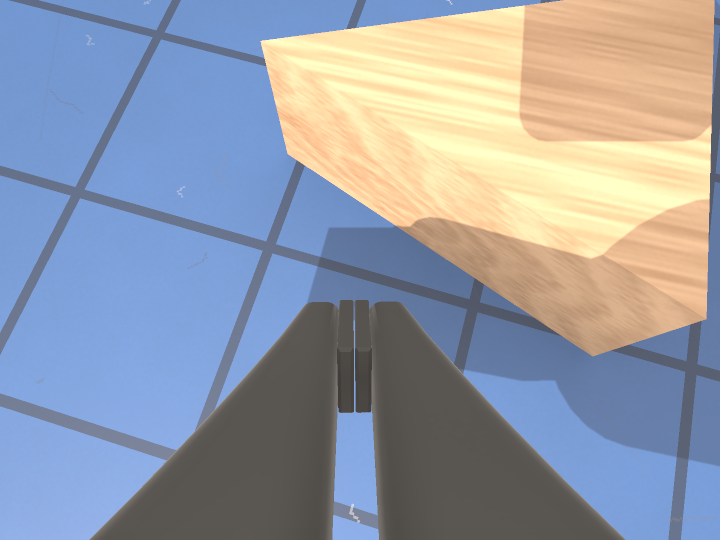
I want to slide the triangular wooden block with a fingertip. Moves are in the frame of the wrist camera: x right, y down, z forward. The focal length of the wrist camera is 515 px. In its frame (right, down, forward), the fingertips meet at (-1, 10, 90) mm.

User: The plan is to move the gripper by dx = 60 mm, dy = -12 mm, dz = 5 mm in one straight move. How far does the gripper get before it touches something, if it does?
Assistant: About 34 mm
